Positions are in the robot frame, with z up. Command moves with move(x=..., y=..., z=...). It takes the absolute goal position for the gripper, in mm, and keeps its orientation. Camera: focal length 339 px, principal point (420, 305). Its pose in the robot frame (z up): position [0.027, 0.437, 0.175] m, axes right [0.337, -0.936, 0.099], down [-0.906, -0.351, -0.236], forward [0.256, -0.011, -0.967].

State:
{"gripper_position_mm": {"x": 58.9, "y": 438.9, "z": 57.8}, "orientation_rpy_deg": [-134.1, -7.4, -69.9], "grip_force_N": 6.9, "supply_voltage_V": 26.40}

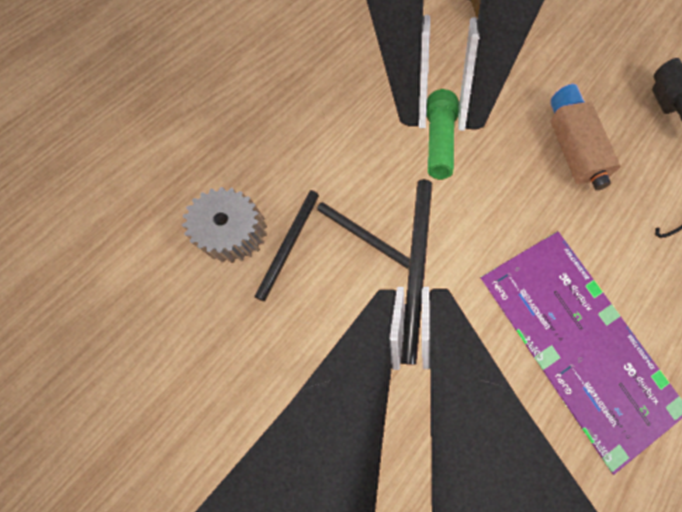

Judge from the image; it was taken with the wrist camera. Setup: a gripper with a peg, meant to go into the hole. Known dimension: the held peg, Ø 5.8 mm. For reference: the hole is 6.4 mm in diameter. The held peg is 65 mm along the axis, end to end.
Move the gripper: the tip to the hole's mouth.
move(x=62.4, y=434.7, z=61.7)
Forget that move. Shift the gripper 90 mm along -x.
move(x=-31.1, y=438.9, z=57.8)
